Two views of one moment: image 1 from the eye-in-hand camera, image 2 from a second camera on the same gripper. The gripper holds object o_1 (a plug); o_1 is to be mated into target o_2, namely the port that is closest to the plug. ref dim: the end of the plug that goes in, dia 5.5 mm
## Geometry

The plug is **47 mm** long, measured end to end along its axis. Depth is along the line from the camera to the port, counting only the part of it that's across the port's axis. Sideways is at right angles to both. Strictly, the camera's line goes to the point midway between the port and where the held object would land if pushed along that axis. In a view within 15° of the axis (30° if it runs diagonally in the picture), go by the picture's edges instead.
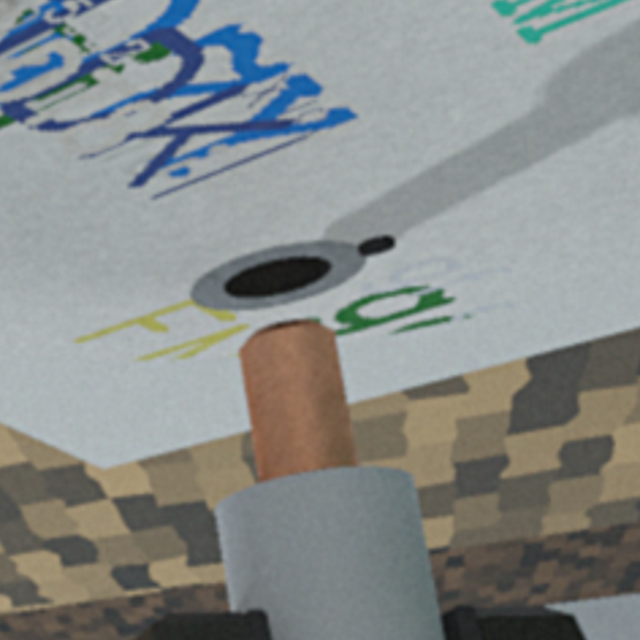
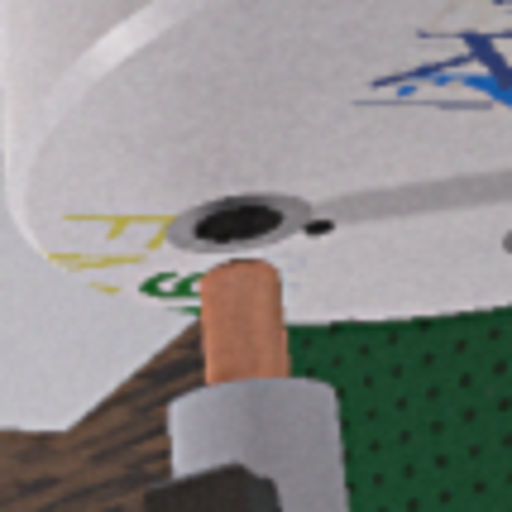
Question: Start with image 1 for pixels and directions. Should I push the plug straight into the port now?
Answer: Yes. It's lined up and straight, so guide it straight in.
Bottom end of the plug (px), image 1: [284, 331]
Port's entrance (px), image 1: [276, 277]
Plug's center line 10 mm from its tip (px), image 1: [309, 480]
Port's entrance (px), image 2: [237, 224]
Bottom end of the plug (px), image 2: [238, 268]
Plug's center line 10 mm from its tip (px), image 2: [249, 391]
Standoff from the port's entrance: 3.6 mm
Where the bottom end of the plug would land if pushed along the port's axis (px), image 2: [234, 225]
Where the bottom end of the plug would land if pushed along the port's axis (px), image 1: [275, 278]

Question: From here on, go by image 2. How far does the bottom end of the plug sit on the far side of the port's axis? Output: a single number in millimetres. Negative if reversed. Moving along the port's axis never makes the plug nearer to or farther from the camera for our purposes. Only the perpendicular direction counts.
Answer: 0.1

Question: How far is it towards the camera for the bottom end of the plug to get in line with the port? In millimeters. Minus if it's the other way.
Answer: 0.1
